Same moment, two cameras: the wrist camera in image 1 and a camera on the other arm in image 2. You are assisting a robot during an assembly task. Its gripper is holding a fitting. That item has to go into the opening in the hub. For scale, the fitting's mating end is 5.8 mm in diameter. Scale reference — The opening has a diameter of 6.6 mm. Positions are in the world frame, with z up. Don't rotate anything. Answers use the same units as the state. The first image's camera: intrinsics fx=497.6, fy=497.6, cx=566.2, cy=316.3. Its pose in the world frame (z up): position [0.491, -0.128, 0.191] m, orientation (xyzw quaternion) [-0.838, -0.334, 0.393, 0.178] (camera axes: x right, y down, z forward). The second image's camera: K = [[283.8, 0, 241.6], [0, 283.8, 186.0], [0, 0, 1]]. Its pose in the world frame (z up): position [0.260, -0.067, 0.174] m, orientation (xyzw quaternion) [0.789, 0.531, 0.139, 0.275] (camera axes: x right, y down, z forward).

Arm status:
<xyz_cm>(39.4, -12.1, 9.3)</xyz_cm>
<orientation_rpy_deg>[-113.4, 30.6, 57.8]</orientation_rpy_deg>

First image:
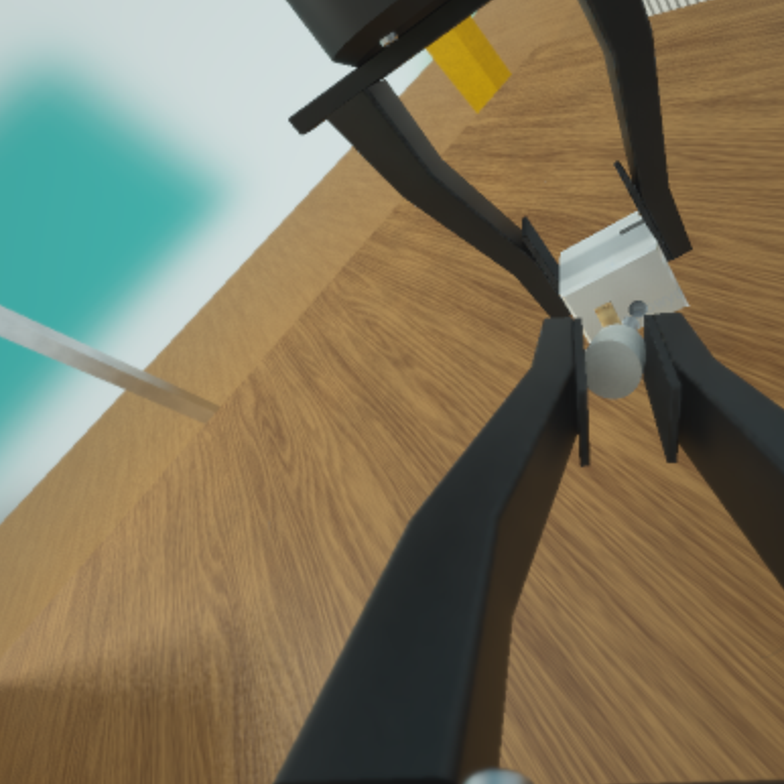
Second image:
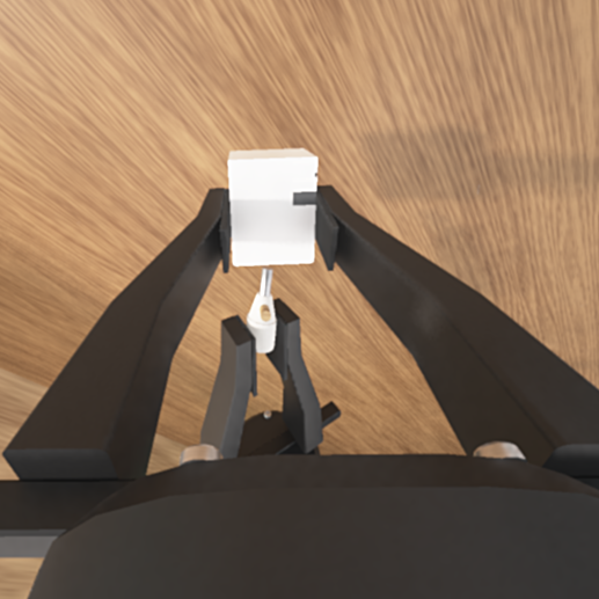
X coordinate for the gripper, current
39.4
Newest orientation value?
[-113.4, 30.6, 57.8]
